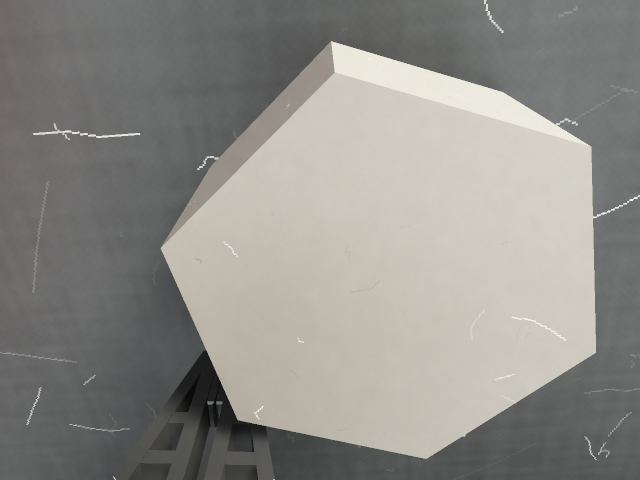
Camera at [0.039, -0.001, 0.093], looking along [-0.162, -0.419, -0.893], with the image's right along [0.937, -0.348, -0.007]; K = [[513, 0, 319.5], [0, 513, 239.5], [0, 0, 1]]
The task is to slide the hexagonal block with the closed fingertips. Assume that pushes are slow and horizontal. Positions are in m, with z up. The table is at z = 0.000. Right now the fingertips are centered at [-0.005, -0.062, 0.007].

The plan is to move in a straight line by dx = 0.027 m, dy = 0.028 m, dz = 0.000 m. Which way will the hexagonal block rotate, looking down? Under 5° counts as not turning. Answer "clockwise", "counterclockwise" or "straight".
clockwise

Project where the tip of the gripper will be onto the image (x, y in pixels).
[297, 209]

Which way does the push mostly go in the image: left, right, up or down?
up

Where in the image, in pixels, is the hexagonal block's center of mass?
[377, 246]

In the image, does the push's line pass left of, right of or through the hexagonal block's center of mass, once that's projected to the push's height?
Left of it
